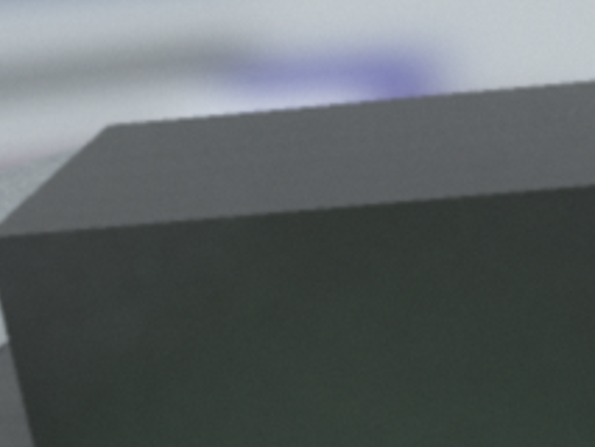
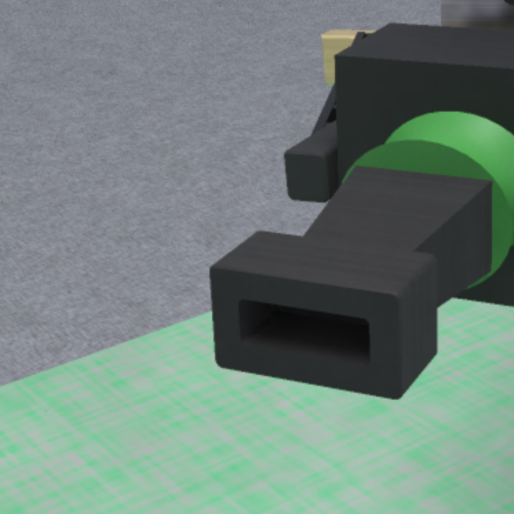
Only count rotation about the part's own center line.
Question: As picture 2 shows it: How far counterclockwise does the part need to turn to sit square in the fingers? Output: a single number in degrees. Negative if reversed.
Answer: 3
